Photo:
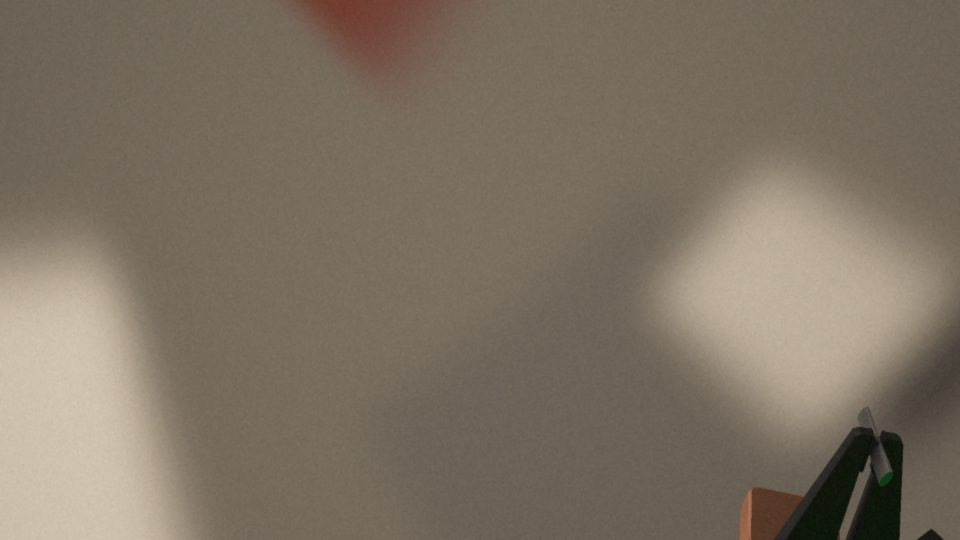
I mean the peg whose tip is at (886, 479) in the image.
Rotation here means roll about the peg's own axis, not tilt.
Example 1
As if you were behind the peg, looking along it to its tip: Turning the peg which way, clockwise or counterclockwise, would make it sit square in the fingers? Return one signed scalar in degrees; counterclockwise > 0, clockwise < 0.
-15
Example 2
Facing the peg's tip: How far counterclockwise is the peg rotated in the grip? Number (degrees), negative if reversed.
-15
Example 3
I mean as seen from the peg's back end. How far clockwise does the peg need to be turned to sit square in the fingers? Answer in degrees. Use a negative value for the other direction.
15
